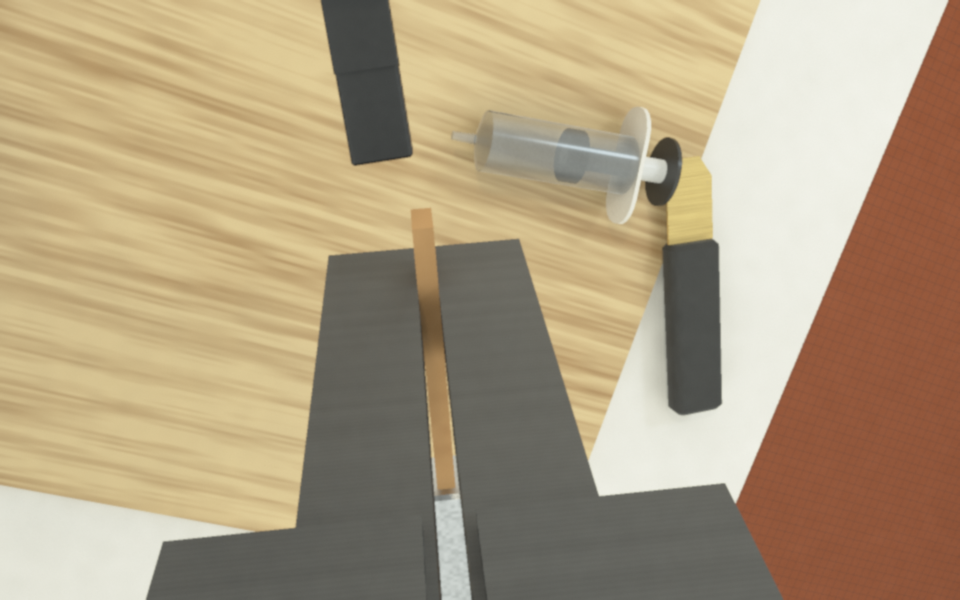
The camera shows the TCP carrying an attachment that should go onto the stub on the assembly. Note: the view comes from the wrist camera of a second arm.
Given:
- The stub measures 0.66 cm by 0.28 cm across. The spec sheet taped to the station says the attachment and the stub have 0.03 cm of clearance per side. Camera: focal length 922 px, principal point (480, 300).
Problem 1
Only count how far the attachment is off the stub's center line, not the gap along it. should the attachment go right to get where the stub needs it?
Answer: yes
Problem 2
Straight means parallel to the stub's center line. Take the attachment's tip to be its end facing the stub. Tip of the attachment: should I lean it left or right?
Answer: Left.
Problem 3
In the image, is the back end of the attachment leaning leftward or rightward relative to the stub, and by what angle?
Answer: Leftward, 4°
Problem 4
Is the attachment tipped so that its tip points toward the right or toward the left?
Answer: Its tip points toward the right.
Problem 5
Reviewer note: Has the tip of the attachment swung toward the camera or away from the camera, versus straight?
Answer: The tip has swung 15° toward the camera.
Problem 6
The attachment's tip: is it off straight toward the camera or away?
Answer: Toward, by 15°.
